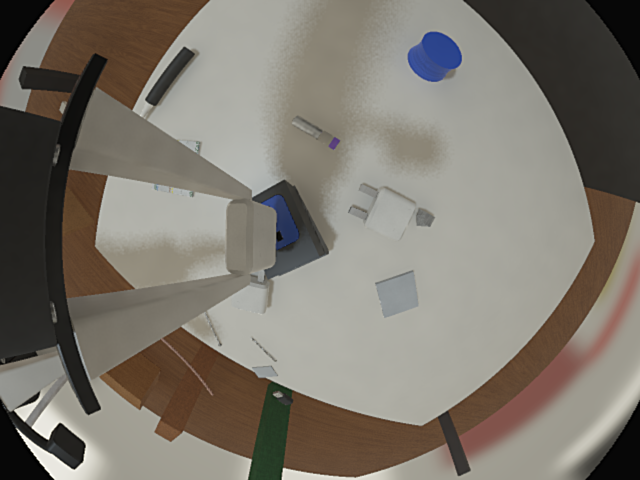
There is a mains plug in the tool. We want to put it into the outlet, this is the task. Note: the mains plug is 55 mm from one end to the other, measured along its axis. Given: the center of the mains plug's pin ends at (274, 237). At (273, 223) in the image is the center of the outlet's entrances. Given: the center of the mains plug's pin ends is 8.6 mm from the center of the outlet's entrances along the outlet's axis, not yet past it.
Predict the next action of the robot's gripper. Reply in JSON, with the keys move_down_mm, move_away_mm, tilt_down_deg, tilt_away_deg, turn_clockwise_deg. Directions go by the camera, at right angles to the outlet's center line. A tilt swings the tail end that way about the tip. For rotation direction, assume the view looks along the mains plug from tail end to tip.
{"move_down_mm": -10.5, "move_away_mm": 5.6, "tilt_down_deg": 0, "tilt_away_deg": 0, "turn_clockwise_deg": -26}
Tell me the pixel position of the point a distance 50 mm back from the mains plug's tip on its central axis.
(240, 236)
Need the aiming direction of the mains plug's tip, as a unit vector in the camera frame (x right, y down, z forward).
[0.17, 0.00, 0.99]
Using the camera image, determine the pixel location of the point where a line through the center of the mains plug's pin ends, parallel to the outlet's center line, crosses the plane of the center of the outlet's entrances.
(278, 237)
